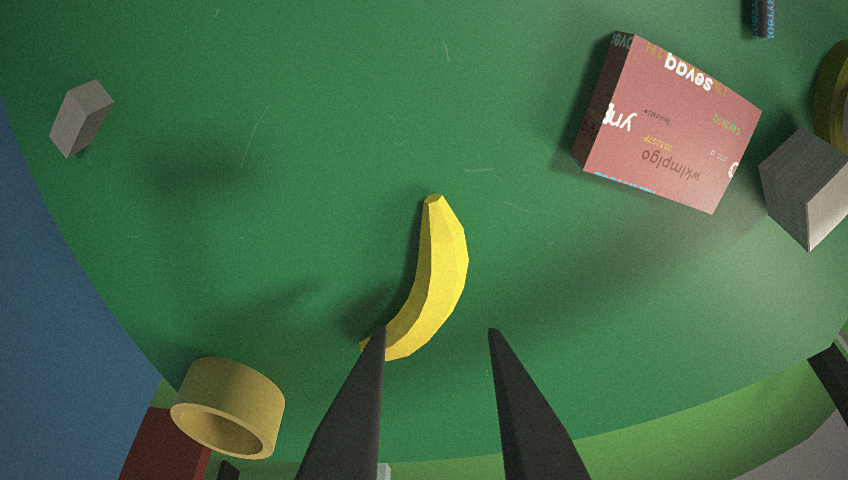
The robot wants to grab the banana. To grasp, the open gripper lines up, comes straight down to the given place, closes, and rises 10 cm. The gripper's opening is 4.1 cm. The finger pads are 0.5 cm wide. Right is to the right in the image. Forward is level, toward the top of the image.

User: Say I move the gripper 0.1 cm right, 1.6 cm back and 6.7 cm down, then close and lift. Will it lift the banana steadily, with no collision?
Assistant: Yes

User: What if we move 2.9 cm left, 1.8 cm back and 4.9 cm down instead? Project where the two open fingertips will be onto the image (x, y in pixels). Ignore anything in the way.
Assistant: [340, 284] and [417, 286]

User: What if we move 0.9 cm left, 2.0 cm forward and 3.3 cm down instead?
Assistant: [367, 242] and [461, 244]

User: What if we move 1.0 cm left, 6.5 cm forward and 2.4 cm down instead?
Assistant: [355, 153] and [469, 156]

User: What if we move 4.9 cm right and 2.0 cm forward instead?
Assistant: [515, 291] and [611, 290]

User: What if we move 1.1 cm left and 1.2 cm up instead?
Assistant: [355, 352] and [463, 354]

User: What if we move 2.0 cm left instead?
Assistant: [337, 328] and [438, 332]

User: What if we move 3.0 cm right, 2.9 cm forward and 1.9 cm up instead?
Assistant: [470, 309] and [589, 308]

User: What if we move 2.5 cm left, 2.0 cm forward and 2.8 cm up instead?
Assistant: [301, 349] and [428, 355]
